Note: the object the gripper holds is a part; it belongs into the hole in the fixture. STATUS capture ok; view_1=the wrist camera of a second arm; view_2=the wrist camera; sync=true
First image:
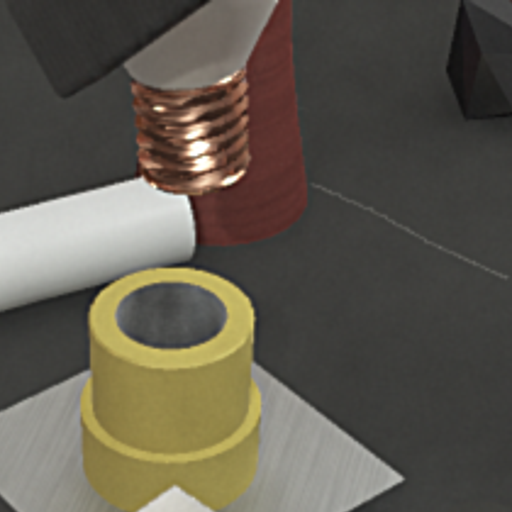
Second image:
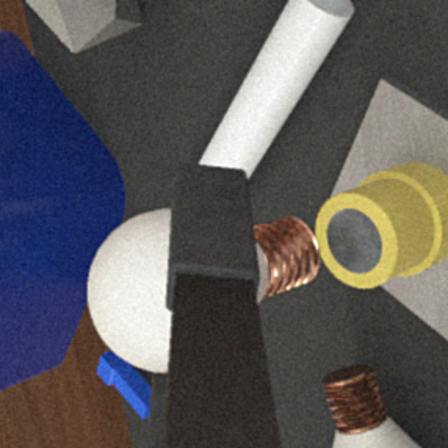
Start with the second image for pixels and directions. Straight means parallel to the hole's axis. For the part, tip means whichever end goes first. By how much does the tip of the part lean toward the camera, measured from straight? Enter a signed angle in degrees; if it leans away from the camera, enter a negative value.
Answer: 4.3°
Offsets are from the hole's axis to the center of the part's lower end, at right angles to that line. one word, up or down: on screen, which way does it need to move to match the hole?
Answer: down
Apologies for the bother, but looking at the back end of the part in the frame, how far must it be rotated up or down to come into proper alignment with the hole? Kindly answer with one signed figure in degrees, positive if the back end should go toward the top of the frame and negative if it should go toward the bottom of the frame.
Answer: -3.4°
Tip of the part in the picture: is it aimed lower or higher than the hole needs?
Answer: lower
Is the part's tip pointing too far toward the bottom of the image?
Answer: Yes
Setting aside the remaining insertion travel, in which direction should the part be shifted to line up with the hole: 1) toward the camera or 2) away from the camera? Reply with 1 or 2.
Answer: 2
